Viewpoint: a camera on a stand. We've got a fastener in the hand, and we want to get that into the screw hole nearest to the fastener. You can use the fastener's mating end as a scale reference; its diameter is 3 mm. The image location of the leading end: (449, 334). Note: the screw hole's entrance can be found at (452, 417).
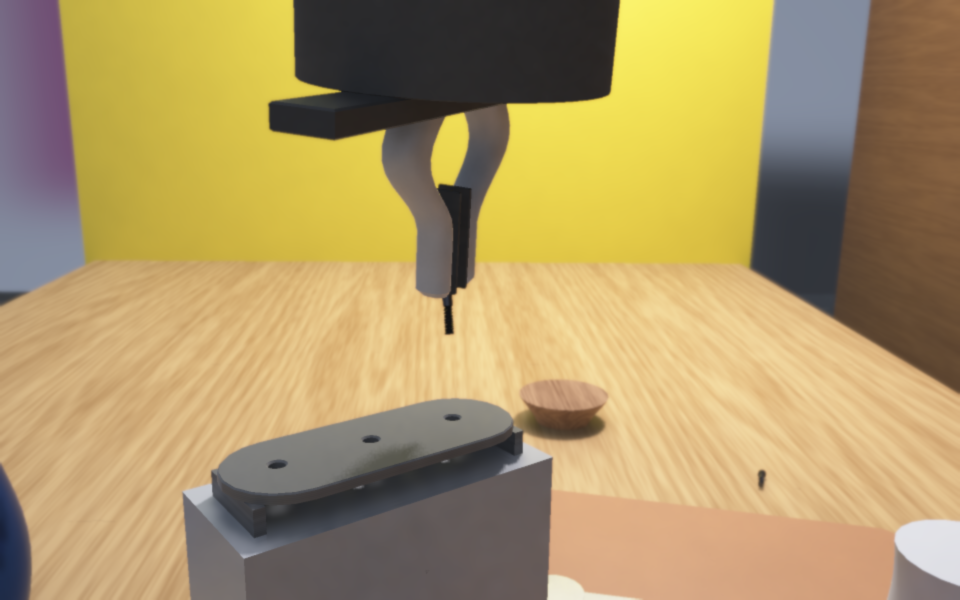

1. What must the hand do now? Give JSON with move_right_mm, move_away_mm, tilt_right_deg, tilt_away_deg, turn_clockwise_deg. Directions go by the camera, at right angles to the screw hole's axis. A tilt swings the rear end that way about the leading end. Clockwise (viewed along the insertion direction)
{"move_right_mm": 0.9, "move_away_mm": -2.5, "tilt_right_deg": 4, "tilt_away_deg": -11, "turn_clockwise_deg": 0}
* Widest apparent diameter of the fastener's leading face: 11 px
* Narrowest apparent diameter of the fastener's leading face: 1 px
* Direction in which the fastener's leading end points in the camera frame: [0.06, 1.00, 0.05]
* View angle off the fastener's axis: 85°
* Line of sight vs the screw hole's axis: 68°
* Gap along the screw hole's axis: 0.0233 m
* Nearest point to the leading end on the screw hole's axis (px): (452, 336)
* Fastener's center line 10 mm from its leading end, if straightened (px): (449, 299)
